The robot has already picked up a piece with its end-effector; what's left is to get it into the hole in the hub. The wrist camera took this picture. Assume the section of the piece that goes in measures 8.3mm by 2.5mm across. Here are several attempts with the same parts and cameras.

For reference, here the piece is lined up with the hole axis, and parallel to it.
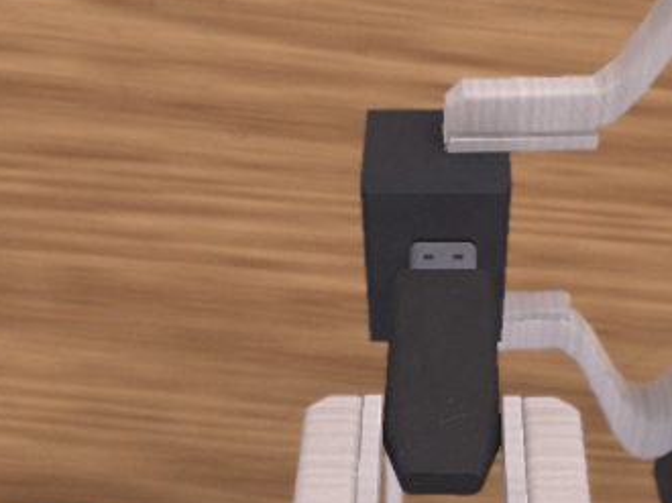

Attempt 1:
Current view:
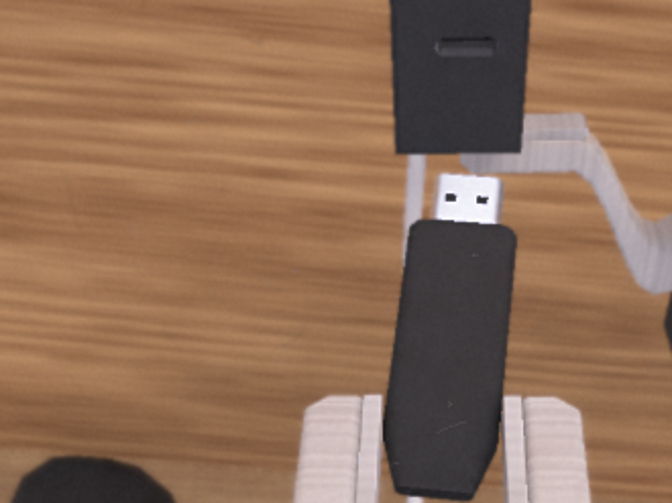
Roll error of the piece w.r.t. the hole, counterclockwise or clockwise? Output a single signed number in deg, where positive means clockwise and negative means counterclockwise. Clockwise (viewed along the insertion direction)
0
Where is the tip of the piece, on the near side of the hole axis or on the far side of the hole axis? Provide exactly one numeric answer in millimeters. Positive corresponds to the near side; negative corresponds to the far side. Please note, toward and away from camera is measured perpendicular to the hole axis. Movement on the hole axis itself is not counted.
-2
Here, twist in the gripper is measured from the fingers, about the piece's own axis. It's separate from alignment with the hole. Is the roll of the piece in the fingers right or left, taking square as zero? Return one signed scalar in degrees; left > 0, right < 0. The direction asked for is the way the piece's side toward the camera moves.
+1

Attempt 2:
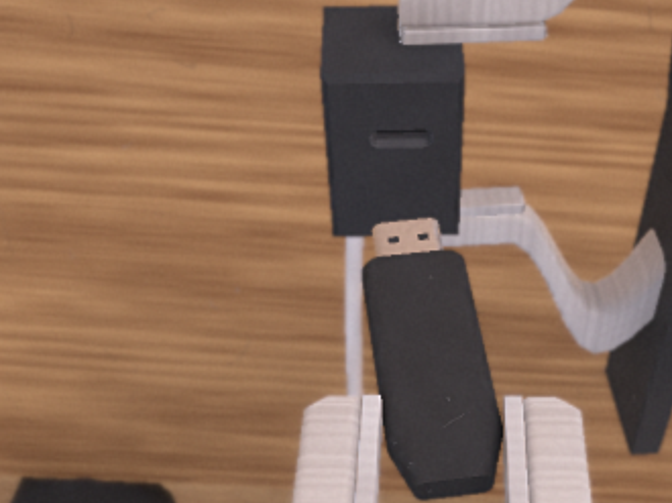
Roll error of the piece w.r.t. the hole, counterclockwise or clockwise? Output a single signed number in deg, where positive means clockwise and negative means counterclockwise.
-1
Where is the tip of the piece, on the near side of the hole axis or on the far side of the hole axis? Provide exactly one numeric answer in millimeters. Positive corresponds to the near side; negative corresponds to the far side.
-2
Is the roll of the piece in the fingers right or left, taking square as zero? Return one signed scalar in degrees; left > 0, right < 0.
0

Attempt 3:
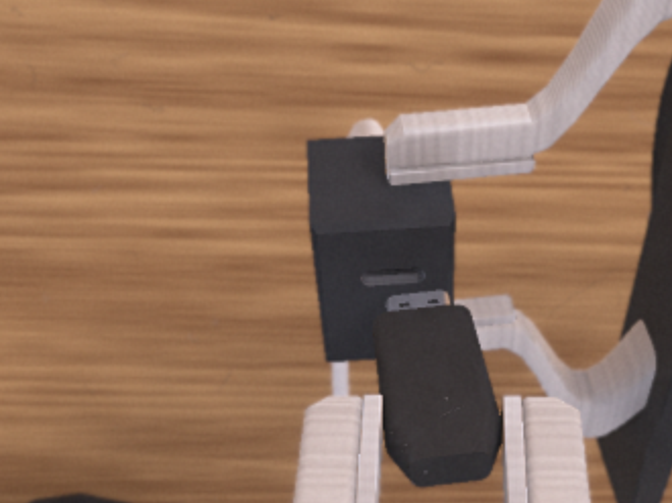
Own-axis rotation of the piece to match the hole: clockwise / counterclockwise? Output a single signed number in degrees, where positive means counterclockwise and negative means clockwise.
-3
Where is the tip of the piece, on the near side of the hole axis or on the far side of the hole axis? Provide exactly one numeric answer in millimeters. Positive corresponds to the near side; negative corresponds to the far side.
-2
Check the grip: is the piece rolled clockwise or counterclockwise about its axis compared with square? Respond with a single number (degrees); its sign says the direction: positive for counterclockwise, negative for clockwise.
+4

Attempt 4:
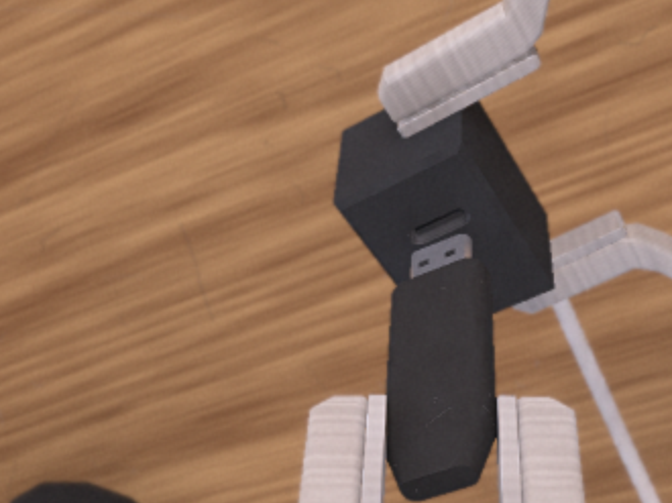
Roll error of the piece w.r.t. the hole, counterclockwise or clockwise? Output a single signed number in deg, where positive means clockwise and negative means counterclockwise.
+4
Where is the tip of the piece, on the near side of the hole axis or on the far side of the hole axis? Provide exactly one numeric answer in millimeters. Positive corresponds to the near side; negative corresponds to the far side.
-2
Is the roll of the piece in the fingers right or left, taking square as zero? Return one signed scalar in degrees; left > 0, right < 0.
+26

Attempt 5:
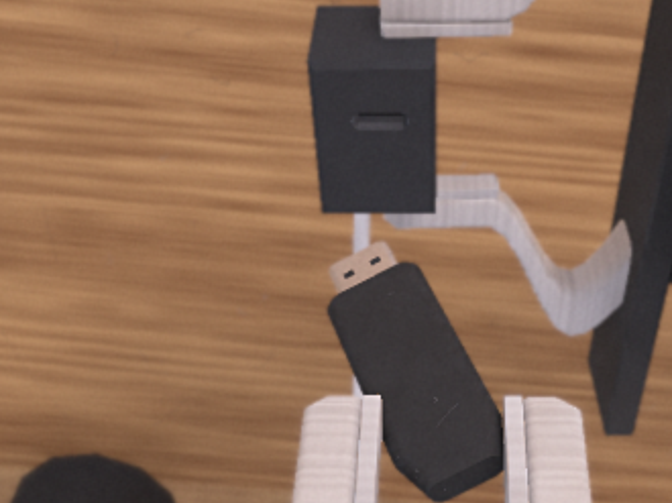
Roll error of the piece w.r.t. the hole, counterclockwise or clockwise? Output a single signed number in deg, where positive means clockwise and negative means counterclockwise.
-19
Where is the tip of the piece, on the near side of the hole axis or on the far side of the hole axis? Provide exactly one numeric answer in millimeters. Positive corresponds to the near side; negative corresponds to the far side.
+1
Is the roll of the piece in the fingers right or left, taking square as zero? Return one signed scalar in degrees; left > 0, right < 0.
+19

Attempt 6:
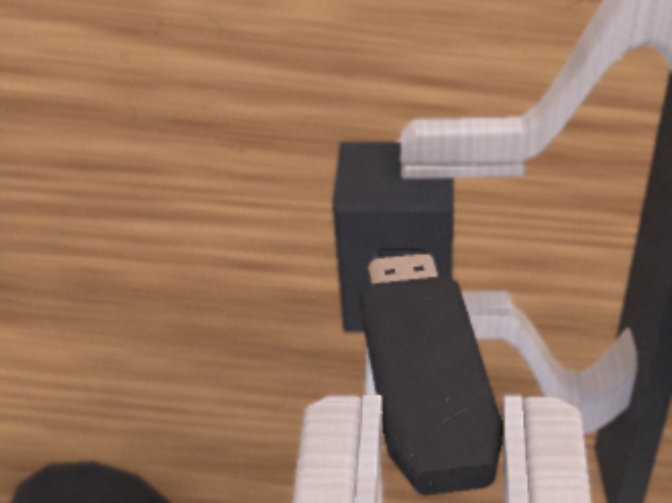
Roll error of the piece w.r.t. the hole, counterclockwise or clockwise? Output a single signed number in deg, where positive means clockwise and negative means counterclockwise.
0
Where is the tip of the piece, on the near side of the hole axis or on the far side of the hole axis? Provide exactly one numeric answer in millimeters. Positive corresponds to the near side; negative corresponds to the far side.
+18
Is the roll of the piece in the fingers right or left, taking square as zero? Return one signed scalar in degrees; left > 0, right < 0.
0

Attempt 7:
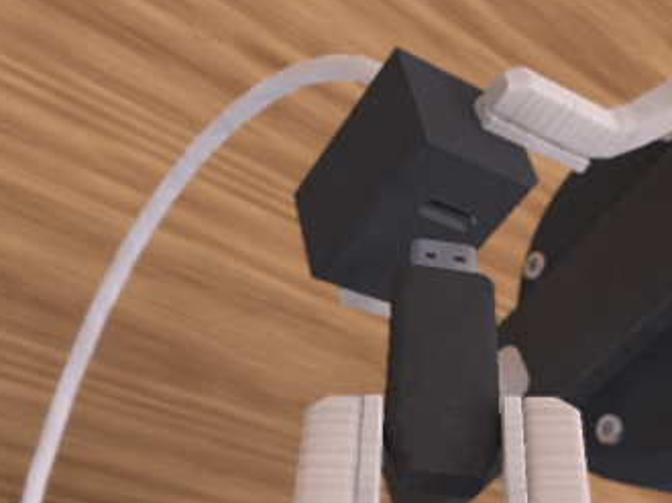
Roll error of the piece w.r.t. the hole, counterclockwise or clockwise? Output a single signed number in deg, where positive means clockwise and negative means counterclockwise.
-26
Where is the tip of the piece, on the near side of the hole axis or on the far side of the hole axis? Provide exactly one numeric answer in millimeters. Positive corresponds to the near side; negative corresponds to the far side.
-2
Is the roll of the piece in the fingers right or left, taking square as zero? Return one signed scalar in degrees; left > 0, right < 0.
-10
